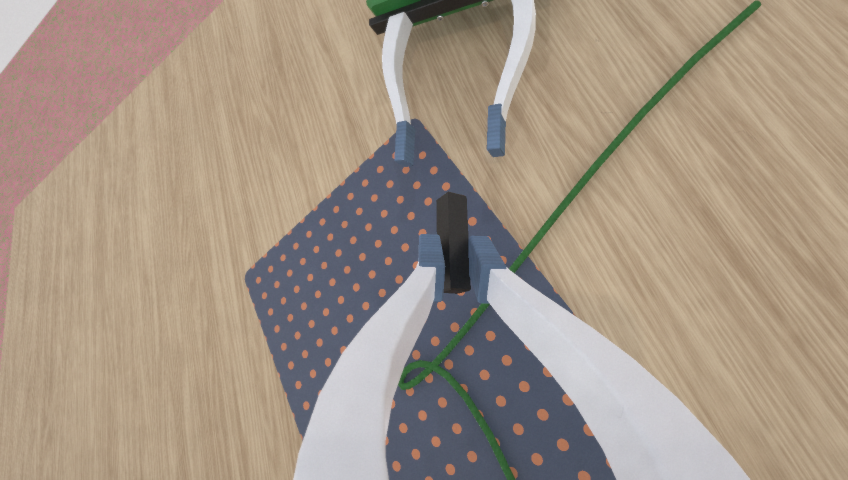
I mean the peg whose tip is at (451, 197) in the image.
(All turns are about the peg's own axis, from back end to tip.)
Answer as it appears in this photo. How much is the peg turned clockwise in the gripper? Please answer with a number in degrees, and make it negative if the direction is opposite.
26

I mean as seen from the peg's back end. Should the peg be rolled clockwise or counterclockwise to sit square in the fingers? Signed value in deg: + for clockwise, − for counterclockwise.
-26

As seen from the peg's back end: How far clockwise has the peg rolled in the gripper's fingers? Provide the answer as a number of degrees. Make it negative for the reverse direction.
26

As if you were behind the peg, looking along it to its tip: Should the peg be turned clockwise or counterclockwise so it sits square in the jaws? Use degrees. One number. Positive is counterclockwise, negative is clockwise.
26
